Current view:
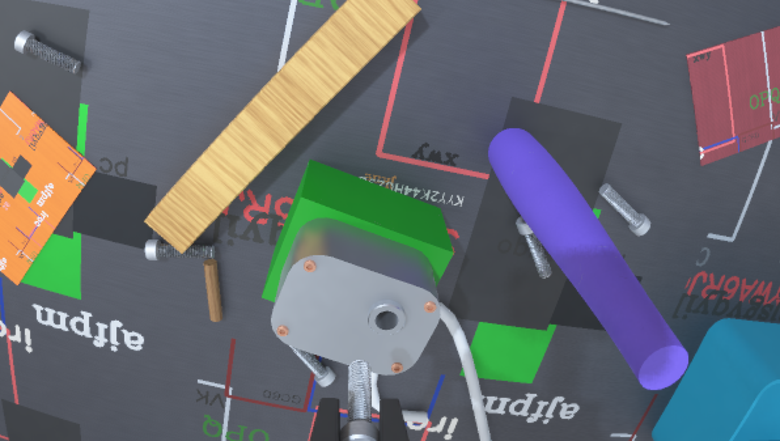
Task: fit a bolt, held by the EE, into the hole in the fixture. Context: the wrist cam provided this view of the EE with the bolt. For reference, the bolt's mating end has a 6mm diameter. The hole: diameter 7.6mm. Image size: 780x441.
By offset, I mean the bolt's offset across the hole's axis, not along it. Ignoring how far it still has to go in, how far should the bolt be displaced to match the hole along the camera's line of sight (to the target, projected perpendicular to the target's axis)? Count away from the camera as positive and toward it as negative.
+9 mm
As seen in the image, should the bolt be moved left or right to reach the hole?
Right
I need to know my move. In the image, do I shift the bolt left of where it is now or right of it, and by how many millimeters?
Right of it, 8 mm
